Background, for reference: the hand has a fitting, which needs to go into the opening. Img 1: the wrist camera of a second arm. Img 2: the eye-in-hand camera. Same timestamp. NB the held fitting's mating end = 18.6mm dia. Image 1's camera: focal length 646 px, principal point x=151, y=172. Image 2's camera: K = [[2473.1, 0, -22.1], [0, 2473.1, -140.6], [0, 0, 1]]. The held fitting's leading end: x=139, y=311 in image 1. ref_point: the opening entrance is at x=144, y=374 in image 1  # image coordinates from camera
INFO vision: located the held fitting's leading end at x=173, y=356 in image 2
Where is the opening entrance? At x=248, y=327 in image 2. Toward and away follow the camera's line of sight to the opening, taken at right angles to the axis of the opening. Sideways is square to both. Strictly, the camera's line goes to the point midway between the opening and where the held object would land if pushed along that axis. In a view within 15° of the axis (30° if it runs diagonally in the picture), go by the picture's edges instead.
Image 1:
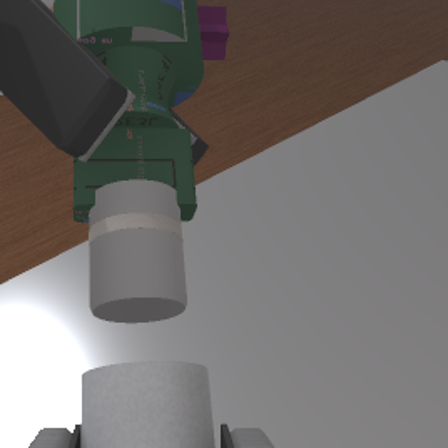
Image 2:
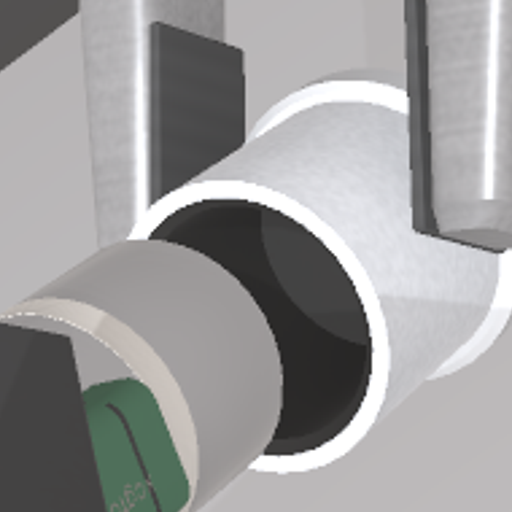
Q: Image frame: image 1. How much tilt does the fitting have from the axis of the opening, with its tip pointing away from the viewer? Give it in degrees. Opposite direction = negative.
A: 0
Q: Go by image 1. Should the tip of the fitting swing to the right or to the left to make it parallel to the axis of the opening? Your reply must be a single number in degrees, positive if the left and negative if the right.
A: 0
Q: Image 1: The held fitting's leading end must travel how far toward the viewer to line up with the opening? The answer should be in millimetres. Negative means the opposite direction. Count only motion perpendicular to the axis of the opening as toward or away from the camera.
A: -2
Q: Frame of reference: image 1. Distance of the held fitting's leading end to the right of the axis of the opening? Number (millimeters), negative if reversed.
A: -1
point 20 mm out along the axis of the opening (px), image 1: x=139, y=270
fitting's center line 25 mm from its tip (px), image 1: x=133, y=192
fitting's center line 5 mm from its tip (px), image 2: x=138, y=383
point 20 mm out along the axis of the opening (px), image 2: x=114, y=430
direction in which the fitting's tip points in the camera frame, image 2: [0.56, -0.21, 0.80]
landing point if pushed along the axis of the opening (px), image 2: x=246, y=301
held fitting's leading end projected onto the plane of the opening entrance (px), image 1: x=141, y=372
